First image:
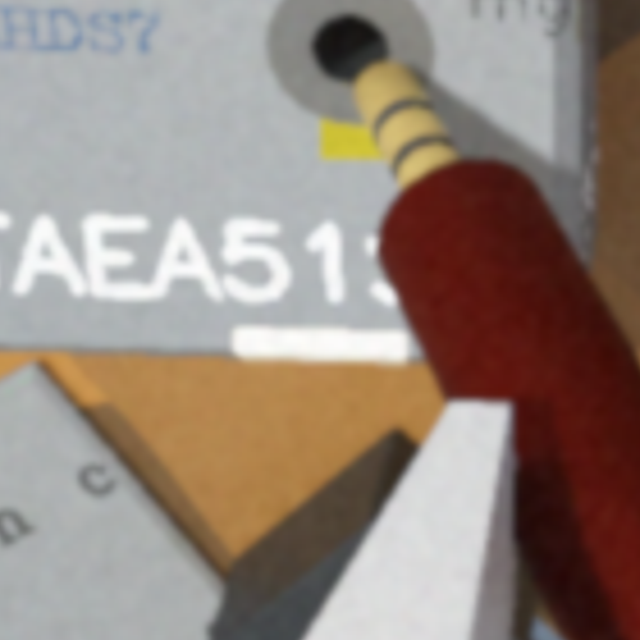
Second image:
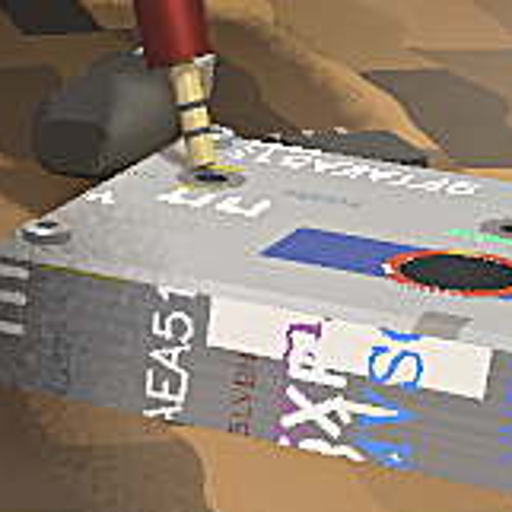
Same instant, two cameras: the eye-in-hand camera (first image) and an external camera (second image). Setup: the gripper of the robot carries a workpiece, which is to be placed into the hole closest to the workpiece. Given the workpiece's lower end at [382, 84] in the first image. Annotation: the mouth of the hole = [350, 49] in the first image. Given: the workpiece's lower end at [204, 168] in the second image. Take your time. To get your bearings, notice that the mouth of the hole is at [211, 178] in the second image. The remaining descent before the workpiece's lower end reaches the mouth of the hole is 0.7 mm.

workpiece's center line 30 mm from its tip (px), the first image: [569, 431]
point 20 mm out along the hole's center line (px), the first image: [290, 232]
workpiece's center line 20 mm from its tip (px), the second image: [171, 15]
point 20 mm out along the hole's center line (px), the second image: [229, 23]
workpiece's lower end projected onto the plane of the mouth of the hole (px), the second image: [204, 173]
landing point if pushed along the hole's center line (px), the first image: [384, 79]
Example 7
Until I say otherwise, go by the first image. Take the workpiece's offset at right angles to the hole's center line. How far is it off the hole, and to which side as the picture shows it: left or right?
2.2 mm to the right
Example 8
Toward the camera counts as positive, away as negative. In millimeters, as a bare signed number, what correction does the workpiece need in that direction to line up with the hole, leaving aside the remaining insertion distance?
1.1
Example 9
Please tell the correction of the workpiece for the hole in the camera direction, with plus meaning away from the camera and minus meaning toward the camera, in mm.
-1.1 mm
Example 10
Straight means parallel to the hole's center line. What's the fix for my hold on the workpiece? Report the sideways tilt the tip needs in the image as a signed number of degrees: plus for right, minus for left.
24°
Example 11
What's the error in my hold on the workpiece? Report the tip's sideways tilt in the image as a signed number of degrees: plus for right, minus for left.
-24°
